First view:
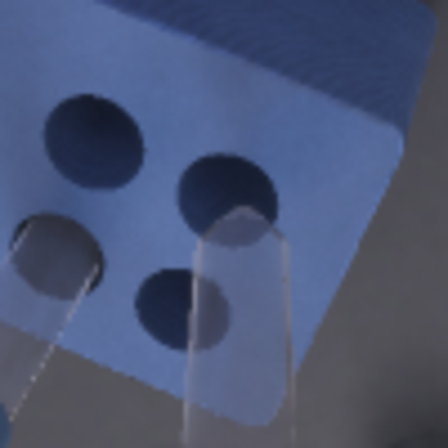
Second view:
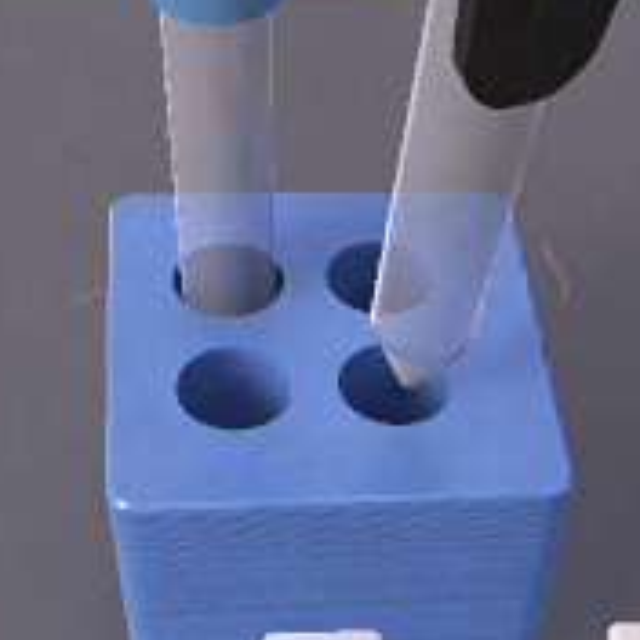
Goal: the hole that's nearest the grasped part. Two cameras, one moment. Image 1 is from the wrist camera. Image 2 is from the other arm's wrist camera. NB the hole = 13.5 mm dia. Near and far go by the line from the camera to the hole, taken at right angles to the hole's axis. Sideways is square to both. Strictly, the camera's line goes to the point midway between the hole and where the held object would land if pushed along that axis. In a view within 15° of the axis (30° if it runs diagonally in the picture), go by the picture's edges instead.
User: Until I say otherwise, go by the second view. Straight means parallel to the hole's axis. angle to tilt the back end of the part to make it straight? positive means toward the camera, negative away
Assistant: -10.5°

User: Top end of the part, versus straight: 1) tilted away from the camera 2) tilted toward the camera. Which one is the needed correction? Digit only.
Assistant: 1

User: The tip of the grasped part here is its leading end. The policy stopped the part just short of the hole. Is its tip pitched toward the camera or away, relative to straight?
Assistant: Its tip is pitched away from the camera.

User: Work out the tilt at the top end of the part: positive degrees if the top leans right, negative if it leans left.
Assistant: +4.8°

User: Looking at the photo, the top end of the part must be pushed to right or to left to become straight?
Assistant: left

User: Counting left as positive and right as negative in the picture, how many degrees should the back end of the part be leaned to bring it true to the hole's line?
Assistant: 4.8°

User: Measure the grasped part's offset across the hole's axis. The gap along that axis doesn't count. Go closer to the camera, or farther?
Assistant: Farther.

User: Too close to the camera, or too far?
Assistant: Too close.

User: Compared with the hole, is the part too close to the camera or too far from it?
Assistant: Too close

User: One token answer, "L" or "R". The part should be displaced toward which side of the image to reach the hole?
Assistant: L

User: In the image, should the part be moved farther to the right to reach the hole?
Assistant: No

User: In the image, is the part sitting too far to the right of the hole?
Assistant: Yes
